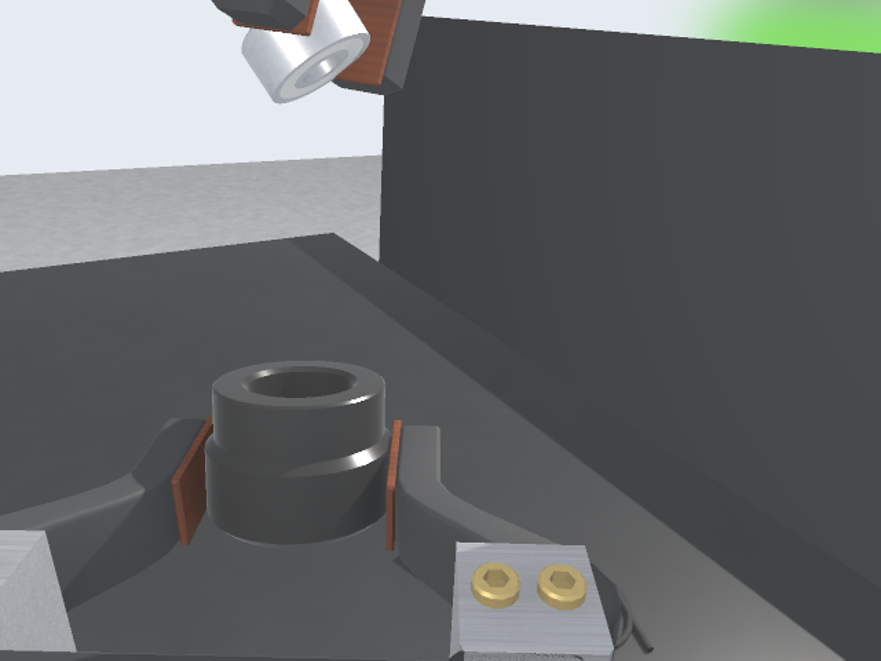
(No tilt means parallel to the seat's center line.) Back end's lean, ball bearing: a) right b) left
b

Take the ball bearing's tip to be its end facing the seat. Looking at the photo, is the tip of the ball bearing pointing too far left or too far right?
It's pointing too far right.

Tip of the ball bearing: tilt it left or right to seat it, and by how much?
Left by 34°

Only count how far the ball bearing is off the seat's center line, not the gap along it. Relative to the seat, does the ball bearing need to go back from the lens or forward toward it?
Back from the lens, 6.1 mm.

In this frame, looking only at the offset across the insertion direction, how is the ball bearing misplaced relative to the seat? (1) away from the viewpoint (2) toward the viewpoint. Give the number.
2

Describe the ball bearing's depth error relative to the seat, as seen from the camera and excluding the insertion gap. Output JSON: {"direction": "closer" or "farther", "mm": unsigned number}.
{"direction": "closer", "mm": 6.1}

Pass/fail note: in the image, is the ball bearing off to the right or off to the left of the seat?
Off to the right

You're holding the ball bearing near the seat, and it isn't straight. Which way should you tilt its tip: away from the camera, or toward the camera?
away

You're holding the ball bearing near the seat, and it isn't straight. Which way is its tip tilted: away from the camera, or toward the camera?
toward

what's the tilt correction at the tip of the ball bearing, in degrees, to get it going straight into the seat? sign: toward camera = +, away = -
-9°
